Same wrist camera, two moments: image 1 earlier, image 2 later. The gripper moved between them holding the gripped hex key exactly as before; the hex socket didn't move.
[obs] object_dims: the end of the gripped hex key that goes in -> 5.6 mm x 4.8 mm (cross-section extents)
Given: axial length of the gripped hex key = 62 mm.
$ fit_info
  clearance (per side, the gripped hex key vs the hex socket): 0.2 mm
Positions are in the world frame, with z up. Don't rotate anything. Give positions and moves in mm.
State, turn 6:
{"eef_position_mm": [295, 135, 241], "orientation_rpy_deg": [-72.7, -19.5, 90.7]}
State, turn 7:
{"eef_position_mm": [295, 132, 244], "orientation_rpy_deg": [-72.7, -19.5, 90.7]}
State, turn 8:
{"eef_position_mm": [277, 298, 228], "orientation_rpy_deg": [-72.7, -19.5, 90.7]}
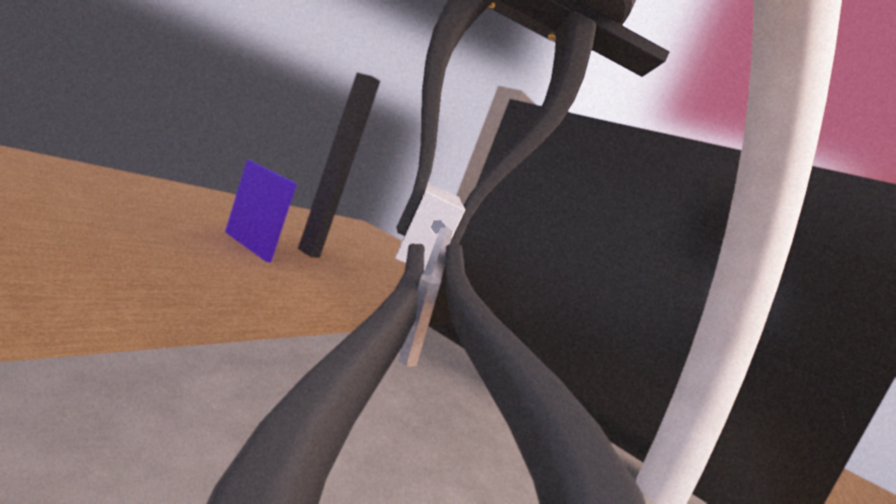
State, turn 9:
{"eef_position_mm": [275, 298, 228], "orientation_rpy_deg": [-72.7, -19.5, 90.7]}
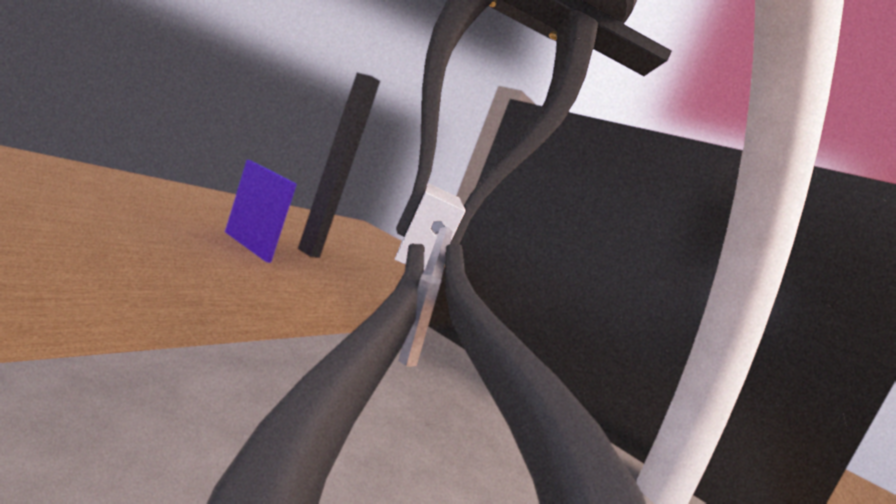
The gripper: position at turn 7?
[295, 132, 244]
